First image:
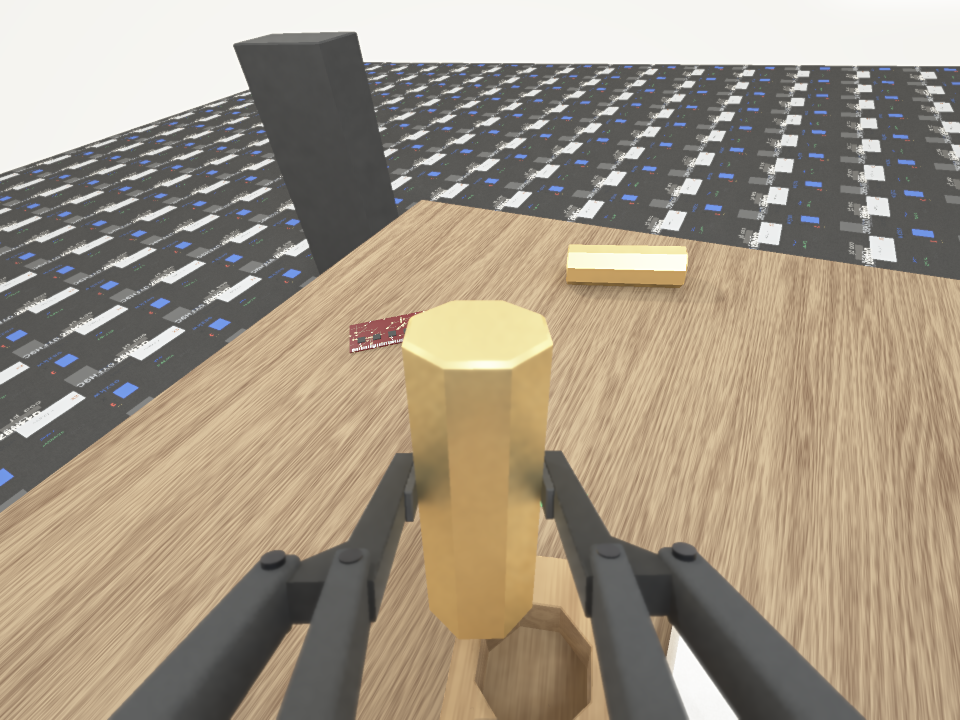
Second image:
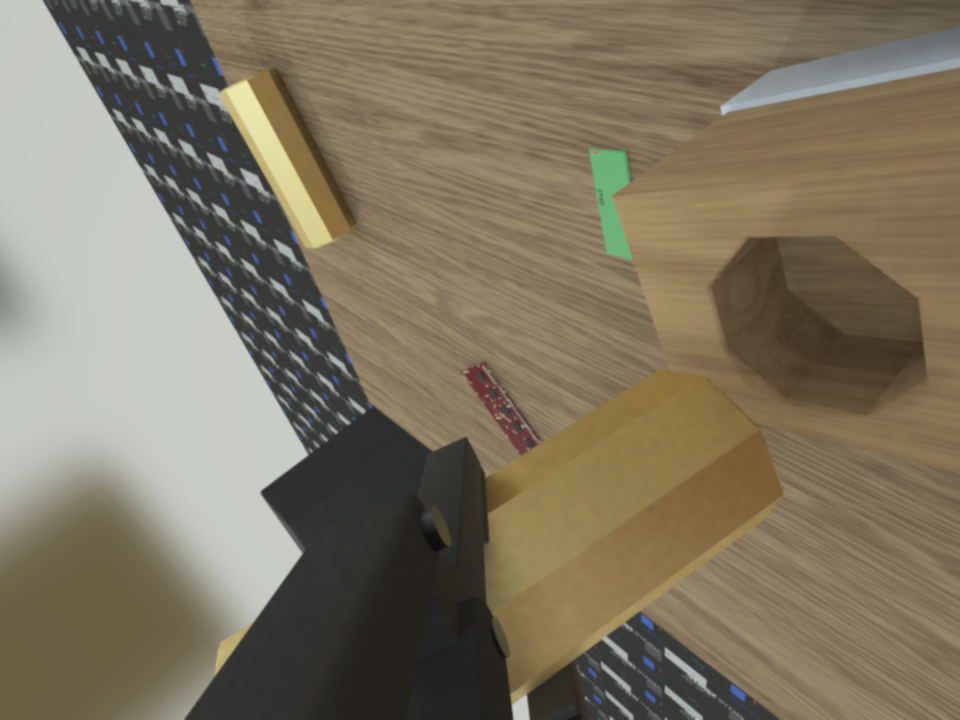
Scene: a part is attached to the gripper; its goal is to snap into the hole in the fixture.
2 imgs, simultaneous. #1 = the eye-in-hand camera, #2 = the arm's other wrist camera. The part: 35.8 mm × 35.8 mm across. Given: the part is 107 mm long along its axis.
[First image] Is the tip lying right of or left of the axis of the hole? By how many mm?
left, 14 mm

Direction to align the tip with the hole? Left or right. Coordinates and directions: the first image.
right

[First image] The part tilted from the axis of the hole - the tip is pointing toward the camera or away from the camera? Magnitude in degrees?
toward, 11°

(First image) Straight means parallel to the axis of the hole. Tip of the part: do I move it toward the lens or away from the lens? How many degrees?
Away from the lens, 11°

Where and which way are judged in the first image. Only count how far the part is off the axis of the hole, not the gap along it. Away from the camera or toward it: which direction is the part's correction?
Toward the camera.

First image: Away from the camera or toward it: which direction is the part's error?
Away from the camera.

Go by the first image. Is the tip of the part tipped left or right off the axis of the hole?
left

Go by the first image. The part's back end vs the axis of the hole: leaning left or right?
right
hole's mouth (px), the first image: (533, 663)
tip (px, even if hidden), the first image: (480, 590)
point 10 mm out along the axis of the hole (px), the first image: (533, 654)
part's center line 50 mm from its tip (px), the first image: (479, 491)
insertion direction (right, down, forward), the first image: [0.09, 0.74, 0.67]
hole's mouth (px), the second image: (806, 329)
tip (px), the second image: (714, 440)
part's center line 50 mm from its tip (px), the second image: (526, 567)
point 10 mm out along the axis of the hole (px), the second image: (780, 357)
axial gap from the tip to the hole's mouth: 17 mm
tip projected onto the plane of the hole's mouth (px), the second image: (754, 396)
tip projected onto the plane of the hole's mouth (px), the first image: (484, 608)
